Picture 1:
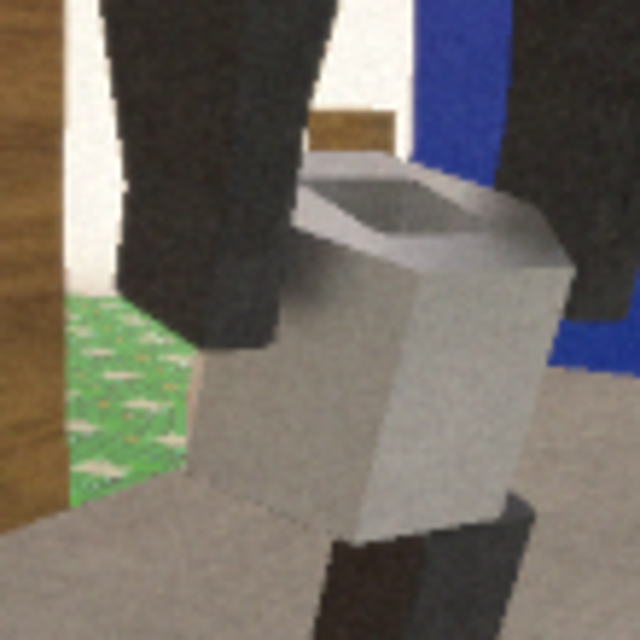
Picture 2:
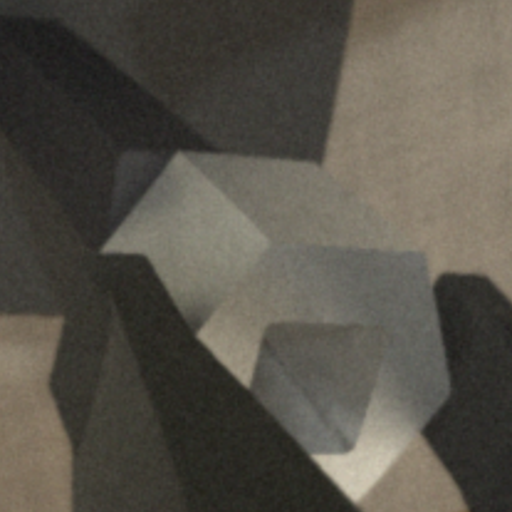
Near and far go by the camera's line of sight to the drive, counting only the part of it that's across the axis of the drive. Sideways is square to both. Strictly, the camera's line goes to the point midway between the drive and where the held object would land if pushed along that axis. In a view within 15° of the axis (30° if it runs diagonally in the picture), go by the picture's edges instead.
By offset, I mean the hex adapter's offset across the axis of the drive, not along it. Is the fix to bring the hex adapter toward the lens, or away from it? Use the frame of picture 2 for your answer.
Toward the lens, 10 mm.

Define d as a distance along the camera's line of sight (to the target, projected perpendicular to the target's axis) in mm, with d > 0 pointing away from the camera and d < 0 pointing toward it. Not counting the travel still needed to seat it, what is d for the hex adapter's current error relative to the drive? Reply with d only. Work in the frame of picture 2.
10
